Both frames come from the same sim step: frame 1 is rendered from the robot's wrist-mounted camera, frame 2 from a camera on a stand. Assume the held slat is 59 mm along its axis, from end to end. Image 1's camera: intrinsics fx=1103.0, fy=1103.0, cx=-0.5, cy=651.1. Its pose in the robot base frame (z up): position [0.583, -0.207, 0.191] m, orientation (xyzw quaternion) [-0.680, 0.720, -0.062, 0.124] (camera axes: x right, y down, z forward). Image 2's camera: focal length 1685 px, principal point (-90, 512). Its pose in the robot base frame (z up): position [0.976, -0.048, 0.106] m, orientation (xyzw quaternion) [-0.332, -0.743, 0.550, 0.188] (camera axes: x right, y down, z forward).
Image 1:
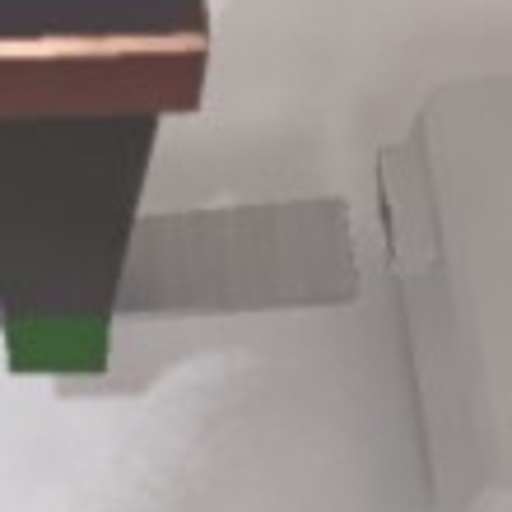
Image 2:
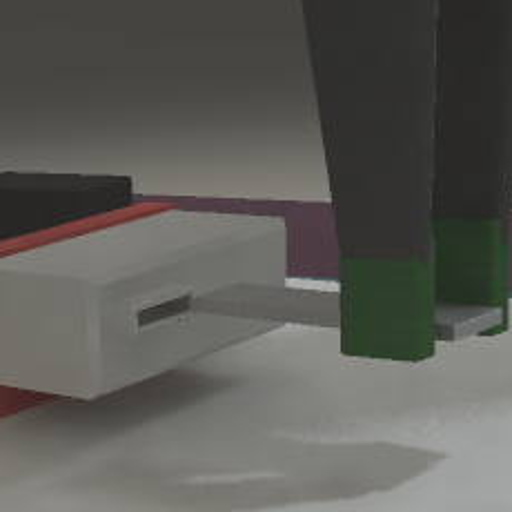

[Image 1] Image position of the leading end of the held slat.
(349, 248)
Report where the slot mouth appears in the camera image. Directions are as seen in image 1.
(385, 211)
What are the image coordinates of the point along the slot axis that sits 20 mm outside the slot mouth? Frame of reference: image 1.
(263, 223)
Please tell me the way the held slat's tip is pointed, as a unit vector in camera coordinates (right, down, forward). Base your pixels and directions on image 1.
[0.99, -0.07, -0.08]
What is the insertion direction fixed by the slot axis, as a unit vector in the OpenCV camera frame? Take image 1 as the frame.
[0.99, -0.07, -0.08]
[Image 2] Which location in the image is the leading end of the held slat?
(214, 296)
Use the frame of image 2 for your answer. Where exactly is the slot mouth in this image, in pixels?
(164, 310)
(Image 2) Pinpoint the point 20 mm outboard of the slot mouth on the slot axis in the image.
(245, 319)
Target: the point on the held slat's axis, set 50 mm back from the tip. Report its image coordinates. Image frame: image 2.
(434, 320)
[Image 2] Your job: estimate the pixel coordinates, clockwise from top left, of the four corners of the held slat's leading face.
(189, 297), (239, 282), (239, 296), (189, 311)
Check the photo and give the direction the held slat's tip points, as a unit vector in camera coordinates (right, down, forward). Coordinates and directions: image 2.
[-0.70, -0.18, 0.69]
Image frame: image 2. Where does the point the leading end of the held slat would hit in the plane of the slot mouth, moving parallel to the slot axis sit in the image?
(186, 293)
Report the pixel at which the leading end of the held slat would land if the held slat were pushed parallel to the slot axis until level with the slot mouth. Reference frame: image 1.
(394, 244)
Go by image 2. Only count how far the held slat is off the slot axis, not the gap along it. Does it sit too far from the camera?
Yes.
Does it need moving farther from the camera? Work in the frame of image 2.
No.
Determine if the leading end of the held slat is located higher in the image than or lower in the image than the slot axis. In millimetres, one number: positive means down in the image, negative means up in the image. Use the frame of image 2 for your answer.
-3.9
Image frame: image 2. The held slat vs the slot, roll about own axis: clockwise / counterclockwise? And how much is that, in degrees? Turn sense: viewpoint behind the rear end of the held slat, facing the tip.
clockwise, 2°
